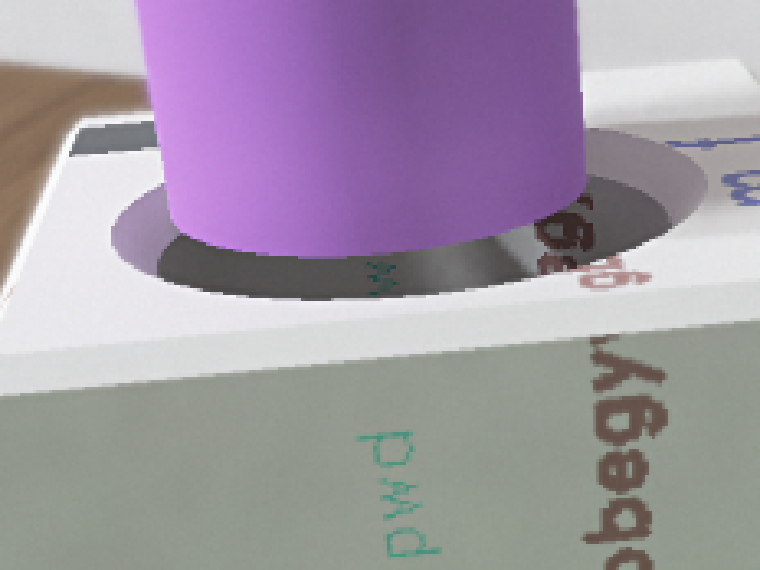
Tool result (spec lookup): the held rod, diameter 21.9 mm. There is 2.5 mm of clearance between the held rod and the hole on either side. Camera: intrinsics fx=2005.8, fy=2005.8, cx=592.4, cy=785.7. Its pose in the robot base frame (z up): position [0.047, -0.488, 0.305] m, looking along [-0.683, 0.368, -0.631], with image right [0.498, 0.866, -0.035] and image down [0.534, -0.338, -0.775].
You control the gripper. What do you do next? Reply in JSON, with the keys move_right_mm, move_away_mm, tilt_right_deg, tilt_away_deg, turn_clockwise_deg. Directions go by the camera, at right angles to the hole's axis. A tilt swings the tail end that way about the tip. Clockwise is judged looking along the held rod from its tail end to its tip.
{"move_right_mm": 1.5, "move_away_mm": -1.4, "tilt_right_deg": 0, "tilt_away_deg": 0, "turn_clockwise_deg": 0}

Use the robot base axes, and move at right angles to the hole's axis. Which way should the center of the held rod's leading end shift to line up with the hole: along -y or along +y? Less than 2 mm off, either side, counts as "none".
none

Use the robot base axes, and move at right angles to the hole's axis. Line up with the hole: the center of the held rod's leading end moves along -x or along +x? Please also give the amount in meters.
+x, 0.0019 m

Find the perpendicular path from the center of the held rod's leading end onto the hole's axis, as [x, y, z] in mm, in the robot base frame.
[1.9, 0.9, 0.2]

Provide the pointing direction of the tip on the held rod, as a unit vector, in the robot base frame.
[0.12, -0.04, -0.99]
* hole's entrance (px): [410, 200]
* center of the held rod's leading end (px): [380, 191]
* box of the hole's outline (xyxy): [150, 130, 668, 285]
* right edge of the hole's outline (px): [665, 175]
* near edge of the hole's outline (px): [421, 281]
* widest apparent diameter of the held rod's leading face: 418 px
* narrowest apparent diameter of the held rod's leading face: 114 px
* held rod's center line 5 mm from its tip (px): [368, 93]
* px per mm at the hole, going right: 19.2
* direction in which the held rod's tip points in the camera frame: [0.06, 0.84, 0.53]
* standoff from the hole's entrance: 0.0002 m
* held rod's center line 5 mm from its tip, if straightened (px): [368, 93]
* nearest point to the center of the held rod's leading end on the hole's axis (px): [409, 195]
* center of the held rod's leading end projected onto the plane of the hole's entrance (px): [380, 195]
